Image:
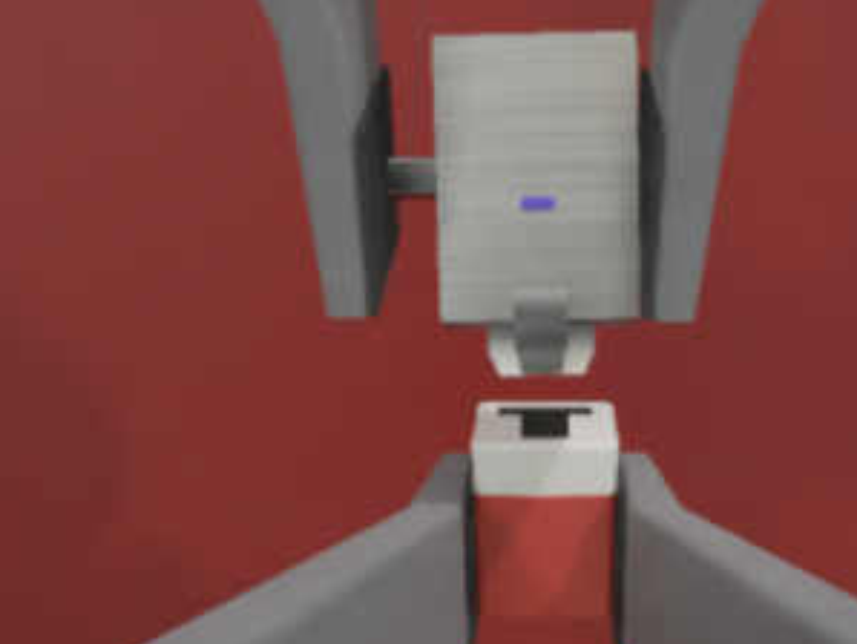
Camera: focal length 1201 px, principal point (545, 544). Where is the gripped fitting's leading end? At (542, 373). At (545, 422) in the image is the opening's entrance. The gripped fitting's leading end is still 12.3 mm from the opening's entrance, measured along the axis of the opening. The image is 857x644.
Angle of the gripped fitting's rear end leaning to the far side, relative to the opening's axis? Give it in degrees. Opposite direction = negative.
19
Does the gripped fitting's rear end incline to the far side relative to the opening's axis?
Yes
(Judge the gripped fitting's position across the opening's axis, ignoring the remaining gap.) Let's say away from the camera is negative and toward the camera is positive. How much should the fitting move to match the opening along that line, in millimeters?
-20.3 mm
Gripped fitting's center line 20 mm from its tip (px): (537, 188)
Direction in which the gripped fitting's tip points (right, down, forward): [0.02, 0.99, 0.10]
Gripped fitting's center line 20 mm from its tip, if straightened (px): (541, 186)
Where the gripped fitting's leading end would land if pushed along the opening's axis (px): (542, 478)
